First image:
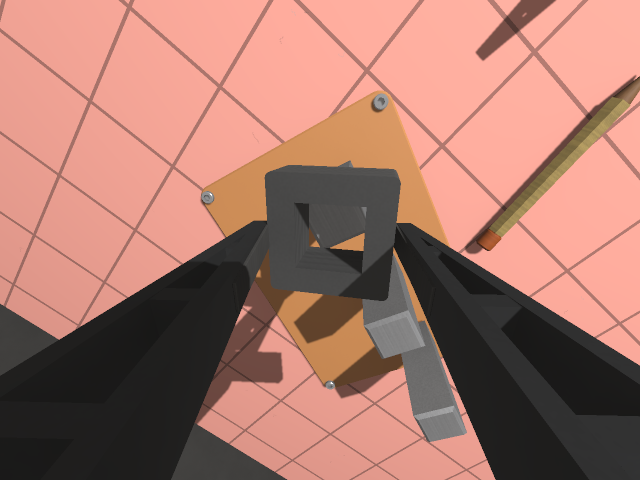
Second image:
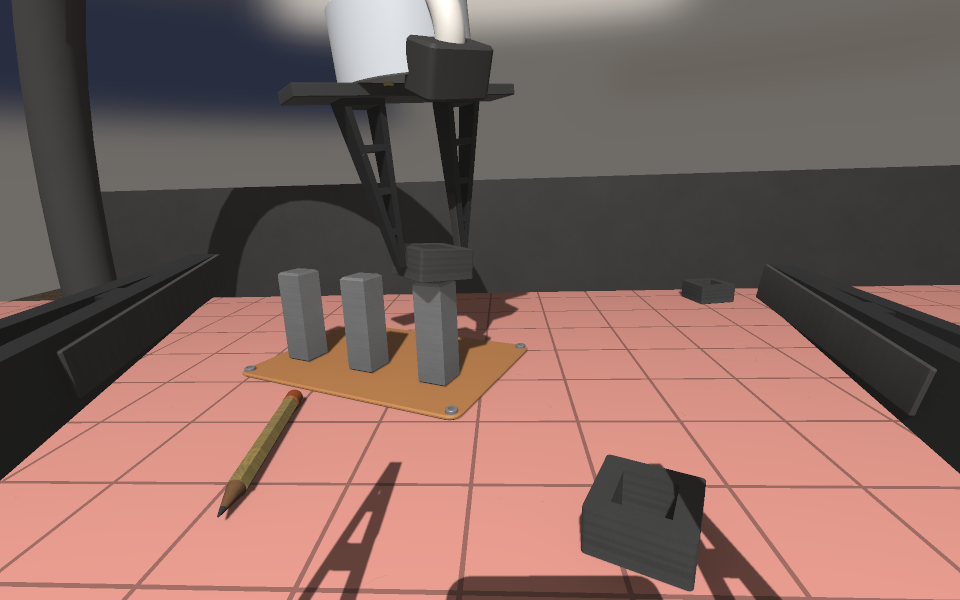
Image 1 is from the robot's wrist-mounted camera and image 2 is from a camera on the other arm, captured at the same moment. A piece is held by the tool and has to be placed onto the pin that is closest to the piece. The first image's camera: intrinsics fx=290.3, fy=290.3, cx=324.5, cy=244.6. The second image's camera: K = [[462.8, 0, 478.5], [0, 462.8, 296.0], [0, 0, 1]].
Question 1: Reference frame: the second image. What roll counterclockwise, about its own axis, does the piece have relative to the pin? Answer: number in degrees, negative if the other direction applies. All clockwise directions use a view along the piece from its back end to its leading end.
-28
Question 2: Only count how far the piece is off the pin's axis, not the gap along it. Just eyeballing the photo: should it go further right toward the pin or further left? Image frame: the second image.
It should go further right.
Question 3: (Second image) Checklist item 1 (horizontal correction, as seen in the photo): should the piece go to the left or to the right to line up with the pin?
Right
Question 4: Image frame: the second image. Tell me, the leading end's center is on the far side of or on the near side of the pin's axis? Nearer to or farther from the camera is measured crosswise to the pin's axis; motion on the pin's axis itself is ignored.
near side
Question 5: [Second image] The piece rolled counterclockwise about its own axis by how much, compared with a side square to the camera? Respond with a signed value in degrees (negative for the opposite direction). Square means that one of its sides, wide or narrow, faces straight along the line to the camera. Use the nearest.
+31
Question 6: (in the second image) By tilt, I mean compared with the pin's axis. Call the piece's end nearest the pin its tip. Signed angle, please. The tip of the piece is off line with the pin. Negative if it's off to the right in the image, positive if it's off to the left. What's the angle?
5°
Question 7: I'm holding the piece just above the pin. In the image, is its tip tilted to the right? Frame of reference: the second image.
No
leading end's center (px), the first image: (337, 221)
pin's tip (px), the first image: (333, 219)
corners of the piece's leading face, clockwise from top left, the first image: (284, 164), (398, 169), (386, 274), (287, 264)
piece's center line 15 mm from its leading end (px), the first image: (329, 237)
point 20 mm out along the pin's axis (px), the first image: (328, 242)
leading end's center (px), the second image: (431, 275)
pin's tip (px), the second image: (434, 280)
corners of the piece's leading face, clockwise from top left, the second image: (391, 272), (441, 269), (473, 279), (420, 283)
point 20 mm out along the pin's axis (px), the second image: (432, 246)
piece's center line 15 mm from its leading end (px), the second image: (432, 250)
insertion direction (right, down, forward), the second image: [0.03, 0.97, 0.24]
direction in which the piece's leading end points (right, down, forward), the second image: [-0.05, 0.98, 0.21]
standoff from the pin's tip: 3.1 mm
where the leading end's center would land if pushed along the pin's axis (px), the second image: (432, 281)
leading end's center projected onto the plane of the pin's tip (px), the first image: (338, 218)
